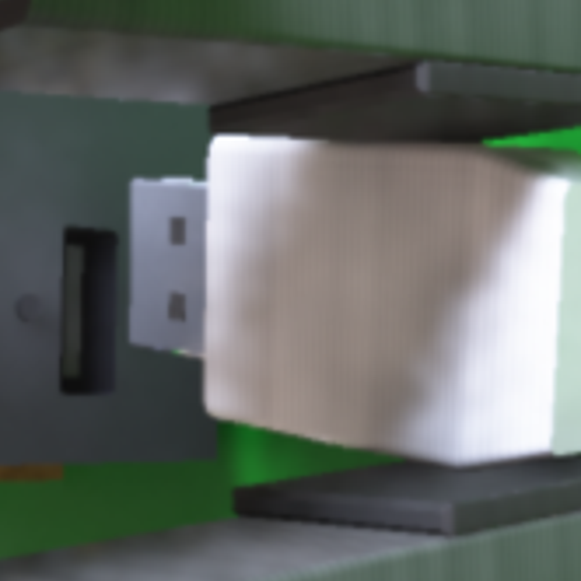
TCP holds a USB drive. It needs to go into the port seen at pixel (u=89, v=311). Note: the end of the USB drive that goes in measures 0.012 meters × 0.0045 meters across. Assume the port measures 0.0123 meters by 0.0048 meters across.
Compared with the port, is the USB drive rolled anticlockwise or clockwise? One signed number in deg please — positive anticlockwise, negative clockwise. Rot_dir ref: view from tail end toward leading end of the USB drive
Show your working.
Across its leading end, its midline runs from (153, 343) to (155, 179)
Matched to the port, that would run from (146, 343) to (162, 180)
So it's rolled about 6° anticlockwise
So: 6
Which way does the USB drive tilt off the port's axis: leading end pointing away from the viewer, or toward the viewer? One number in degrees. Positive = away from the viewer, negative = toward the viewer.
1
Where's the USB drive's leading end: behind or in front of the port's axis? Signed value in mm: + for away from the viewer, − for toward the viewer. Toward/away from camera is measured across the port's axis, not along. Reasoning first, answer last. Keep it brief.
Leading end at (154, 262), port at (89, 311)
Gap along the axis ≈ 4.0 mm
Pushed straight in, it lands at (121, 264)
Its miss has a component of 35.2 px away from the viewer
Scale that way ≈ 11.24 px/mm
Offset = 35.2 / 11.24 = 3.1 mm
So: 3.1
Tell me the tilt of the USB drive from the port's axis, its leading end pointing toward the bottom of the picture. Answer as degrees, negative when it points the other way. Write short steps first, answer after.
Leading end at (154, 262)
30 mm back along its center line: (455, 299)
If it were straight, that would be at (459, 241)
The difference has a component of 58.2 px toward the bottom of the picture
At about 16.58 px/mm, that's 58.2 / 16.58 = 3.5 mm
Its tail end leans asin(3.5 / 30) = 7° that way, so its leading end points toward the top of the picture
So: -7
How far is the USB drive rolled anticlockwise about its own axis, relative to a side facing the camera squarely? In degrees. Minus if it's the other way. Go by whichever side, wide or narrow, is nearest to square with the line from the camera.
7
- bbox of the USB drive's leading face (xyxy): [127, 178, 180, 345]
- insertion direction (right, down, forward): [-0.75, -0.01, 0.66]
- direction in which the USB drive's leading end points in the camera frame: [-0.74, -0.13, 0.66]
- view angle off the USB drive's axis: 37°
